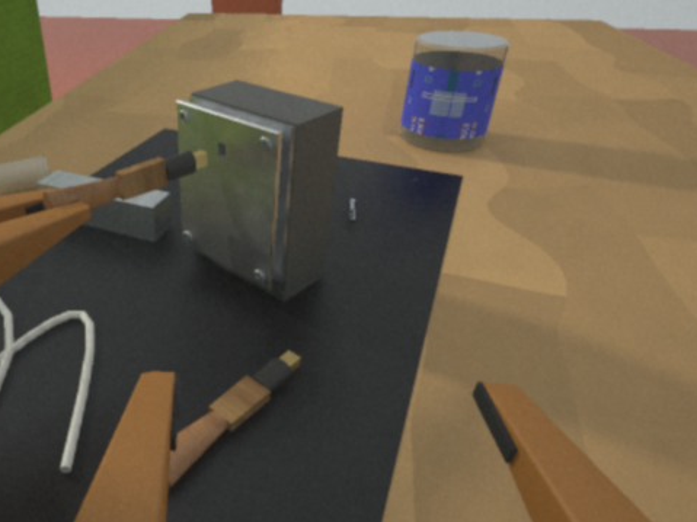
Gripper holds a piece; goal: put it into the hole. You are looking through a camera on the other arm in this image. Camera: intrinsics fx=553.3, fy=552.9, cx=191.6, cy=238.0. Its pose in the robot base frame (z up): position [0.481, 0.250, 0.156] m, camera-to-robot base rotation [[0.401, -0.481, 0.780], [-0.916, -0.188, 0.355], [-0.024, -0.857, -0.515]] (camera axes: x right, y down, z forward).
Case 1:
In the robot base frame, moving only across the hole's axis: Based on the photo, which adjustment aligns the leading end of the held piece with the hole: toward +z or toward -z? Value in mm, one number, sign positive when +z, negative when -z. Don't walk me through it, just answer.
2.2
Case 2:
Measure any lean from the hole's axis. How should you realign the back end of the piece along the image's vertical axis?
Tilt it down
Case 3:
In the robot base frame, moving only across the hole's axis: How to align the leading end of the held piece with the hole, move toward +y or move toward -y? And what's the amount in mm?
-y, 3.1 mm
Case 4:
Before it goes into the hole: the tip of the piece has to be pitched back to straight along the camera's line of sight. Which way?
Away from the lens
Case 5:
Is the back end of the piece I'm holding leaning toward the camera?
No.
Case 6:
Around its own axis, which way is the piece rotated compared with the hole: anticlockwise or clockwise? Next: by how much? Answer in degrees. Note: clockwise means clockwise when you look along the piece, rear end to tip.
Unclear from this view: probably between 14° clockwise and 24° anticlockwise. A closer look or another angle would help.
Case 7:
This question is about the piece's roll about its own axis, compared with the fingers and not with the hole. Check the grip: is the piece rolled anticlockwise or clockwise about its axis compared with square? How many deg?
Unclear from this view: somewhere between 30° clockwise and 7° anticlockwise. A closer look or another angle would help.
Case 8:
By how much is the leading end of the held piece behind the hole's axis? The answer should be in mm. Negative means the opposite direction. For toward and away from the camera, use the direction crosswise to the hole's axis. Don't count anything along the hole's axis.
4.1
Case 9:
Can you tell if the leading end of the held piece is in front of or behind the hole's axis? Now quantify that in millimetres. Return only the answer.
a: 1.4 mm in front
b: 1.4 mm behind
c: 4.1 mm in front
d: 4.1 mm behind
d
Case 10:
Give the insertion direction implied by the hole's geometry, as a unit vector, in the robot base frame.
[0.91, -0.41, 0.00]
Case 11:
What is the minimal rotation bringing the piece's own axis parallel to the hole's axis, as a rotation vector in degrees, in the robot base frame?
[0, 0, 3]
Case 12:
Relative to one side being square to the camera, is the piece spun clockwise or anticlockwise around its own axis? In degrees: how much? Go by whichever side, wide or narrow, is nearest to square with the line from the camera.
Unclear from this view: somewhere between 49° clockwise and 12° clockwise. A closer look or another angle would help.
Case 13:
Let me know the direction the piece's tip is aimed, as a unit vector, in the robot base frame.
[0.89, -0.45, -0.01]
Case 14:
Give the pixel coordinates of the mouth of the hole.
[222, 150]
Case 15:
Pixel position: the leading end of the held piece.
[204, 157]
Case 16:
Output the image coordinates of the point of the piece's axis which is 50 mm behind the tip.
[101, 192]
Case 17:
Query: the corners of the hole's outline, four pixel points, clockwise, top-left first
[218, 142], [225, 144], [225, 158], [218, 155]
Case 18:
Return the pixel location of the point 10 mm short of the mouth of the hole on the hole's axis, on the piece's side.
[204, 157]
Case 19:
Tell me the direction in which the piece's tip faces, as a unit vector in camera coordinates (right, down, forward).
[0.77, -0.34, 0.54]
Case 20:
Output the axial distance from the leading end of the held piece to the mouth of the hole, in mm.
6.8 mm
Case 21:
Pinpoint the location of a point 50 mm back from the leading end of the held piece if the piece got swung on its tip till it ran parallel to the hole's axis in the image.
[105, 195]
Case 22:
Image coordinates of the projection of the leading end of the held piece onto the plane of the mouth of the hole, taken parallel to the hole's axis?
[216, 153]
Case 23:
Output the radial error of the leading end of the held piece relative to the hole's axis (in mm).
4.1 mm
